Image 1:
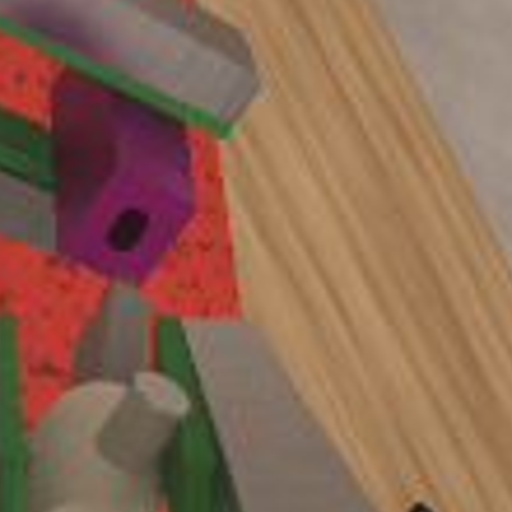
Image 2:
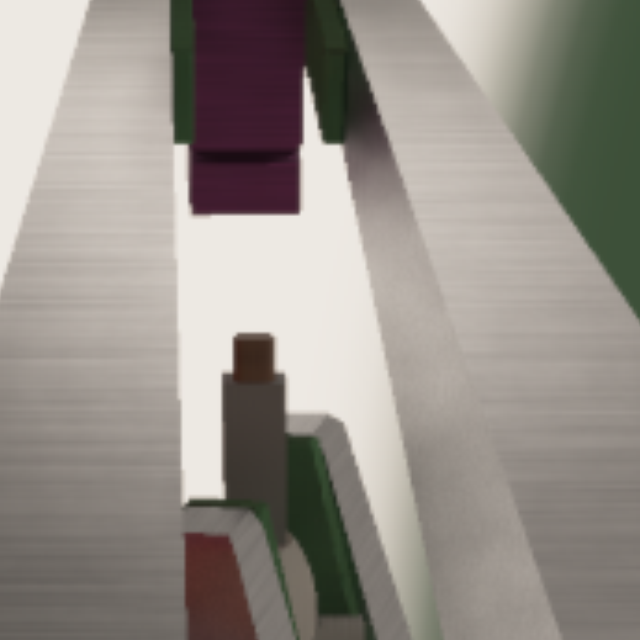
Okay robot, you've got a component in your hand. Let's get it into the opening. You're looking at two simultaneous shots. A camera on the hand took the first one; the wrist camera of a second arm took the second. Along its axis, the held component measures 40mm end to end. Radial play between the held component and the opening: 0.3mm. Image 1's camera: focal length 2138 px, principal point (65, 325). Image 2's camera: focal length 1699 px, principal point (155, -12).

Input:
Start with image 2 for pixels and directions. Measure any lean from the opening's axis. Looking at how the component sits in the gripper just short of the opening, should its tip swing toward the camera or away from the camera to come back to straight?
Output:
Its tip should swing 8° toward the camera.
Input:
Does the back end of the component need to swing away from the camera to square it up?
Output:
Yes
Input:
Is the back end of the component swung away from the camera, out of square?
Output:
No
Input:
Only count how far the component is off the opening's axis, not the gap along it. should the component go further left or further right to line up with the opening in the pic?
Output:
further left
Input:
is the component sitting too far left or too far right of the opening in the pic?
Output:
too far right
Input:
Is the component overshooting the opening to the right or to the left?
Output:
right
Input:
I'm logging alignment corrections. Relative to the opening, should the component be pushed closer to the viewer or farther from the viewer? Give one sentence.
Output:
It should be pushed farther from the viewer.
